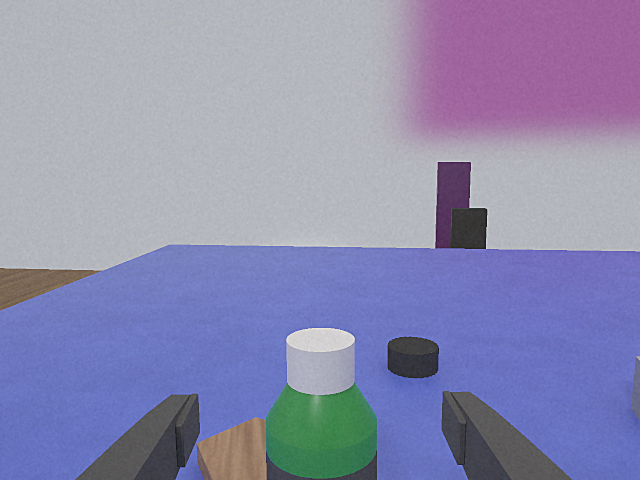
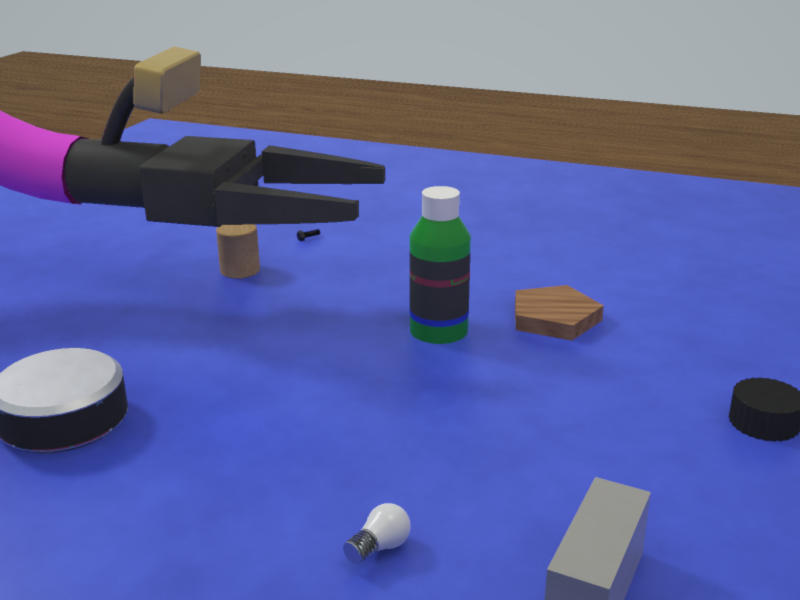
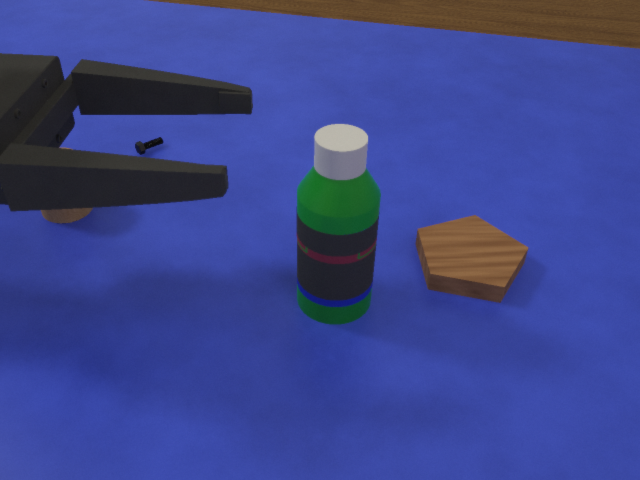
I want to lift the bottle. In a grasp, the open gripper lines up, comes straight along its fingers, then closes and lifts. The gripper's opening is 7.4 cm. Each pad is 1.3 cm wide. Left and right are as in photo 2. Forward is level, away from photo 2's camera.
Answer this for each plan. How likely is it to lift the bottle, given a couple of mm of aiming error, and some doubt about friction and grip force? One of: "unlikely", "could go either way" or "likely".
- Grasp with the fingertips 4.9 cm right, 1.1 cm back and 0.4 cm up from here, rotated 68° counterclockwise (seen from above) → likely
